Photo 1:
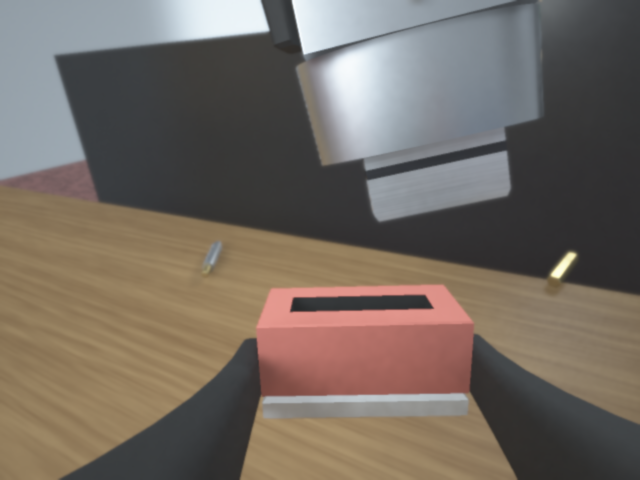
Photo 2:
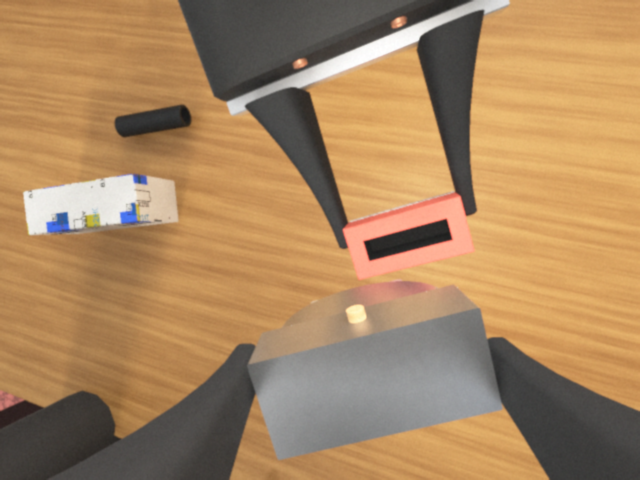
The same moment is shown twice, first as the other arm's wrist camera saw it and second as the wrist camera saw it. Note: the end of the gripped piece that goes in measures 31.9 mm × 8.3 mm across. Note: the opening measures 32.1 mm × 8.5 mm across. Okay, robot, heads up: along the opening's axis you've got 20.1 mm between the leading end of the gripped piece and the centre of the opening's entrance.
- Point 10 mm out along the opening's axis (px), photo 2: (406, 246)
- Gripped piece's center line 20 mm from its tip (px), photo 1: (425, 124)
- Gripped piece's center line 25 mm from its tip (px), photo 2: (363, 329)

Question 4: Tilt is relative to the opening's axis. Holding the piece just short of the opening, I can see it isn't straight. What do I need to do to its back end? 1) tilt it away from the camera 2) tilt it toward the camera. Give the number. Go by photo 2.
1

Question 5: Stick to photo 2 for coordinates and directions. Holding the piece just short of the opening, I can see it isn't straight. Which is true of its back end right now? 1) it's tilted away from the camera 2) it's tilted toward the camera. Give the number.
2
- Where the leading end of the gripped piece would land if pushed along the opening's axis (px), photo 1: (434, 282)

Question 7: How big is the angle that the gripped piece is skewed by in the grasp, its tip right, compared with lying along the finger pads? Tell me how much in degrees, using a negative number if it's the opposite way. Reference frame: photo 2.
0

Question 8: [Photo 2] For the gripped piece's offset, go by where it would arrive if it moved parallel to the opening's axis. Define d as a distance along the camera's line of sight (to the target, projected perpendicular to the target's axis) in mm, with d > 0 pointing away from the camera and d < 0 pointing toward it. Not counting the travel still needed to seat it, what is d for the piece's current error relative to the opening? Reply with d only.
20.1

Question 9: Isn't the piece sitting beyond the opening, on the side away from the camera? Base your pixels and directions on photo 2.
Yes

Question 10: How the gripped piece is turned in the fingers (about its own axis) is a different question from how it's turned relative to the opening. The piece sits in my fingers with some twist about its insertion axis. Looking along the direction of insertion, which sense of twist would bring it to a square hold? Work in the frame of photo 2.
Clockwise
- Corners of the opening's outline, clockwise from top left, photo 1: (292, 297), (425, 294), (434, 309), (289, 312)
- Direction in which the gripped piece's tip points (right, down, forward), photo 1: [0.22, 0.95, 0.23]
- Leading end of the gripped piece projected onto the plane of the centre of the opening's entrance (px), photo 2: (364, 282)
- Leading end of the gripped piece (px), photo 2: (358, 300)
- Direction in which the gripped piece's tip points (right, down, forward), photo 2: [0.04, -0.17, 0.98]
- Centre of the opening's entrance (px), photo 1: (360, 302)
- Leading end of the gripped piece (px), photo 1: (438, 206)
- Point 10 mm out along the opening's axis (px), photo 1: (359, 261)
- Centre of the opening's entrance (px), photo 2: (406, 240)

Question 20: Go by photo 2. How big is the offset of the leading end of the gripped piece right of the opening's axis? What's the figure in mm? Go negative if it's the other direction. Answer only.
-12.6

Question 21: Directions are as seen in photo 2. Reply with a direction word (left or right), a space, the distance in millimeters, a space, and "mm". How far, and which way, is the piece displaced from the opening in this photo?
left 12.6 mm

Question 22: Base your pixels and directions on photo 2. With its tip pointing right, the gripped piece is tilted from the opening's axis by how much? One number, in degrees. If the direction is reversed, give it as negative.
-10

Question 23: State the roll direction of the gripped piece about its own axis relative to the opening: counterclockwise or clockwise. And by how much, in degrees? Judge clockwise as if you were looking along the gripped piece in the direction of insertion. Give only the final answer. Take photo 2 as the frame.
2 degrees clockwise
